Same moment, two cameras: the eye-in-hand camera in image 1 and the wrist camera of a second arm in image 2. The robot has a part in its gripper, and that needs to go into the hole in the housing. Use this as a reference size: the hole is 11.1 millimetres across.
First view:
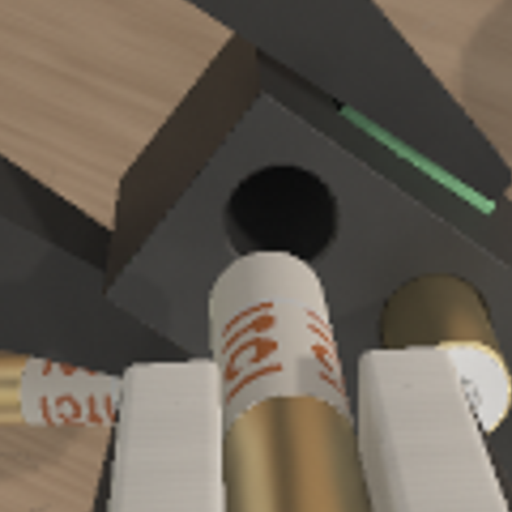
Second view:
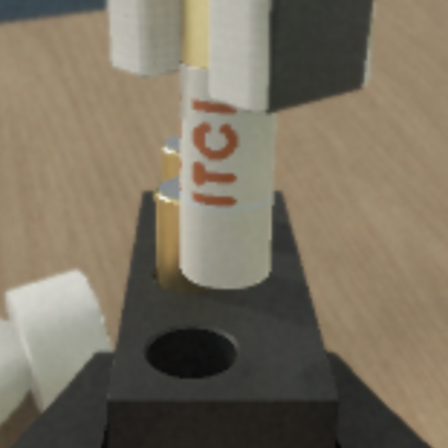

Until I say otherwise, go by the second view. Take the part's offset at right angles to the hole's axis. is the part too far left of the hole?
no
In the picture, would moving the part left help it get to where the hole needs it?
Yes
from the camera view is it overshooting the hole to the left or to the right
to the right
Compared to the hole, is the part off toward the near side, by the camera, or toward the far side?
Toward the far side, 0.7 mm.
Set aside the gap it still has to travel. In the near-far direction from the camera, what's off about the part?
It's too far from the camera.
